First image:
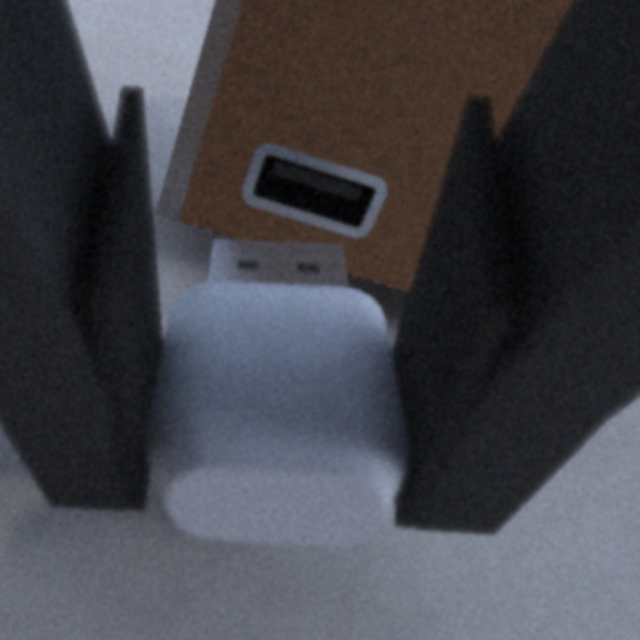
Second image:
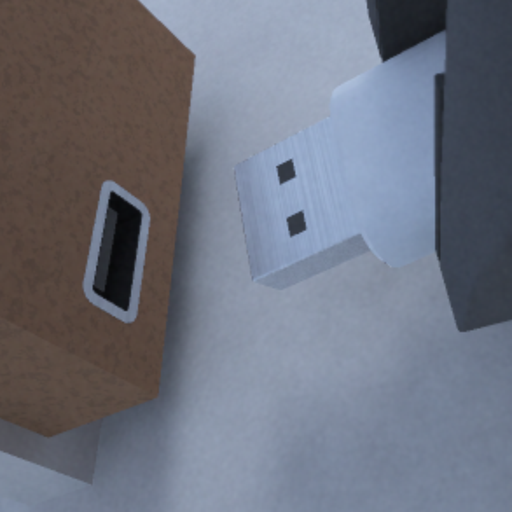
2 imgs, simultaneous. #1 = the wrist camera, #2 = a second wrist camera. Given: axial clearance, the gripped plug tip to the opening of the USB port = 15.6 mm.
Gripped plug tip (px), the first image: [276, 263]
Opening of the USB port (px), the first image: [313, 191]
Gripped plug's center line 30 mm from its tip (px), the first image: [275, 447]
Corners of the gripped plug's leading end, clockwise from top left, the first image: [213, 238], [343, 243], [338, 287], [211, 282]
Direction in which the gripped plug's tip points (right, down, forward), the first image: [0.09, -0.57, 0.81]
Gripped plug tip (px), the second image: [255, 227]
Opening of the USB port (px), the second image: [118, 249]
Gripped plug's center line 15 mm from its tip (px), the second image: [391, 162]
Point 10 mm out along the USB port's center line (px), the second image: [198, 213]
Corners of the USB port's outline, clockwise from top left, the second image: [110, 189], [142, 212], [127, 313], [91, 291]
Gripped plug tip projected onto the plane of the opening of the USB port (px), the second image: [126, 283]
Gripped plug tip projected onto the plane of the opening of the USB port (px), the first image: [280, 197]
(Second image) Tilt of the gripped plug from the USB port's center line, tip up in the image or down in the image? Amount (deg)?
Down, 2°
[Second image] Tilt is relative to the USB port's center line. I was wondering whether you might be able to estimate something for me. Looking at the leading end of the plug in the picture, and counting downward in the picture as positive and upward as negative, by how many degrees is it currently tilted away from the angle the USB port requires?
+2°
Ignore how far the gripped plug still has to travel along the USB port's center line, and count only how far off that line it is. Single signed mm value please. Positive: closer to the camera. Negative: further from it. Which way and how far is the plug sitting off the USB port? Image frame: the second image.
1
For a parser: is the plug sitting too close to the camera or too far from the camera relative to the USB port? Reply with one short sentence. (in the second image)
It is too close to the camera.
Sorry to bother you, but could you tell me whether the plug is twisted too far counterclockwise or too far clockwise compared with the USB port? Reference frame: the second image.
Counterclockwise
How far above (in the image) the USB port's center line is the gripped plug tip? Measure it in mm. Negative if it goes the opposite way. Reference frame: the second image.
-3
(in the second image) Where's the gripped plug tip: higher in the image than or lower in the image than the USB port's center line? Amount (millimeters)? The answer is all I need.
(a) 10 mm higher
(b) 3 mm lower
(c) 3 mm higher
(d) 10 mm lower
b
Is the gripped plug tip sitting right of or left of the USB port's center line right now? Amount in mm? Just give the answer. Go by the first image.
Left, 3 mm
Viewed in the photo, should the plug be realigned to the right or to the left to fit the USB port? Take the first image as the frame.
Right
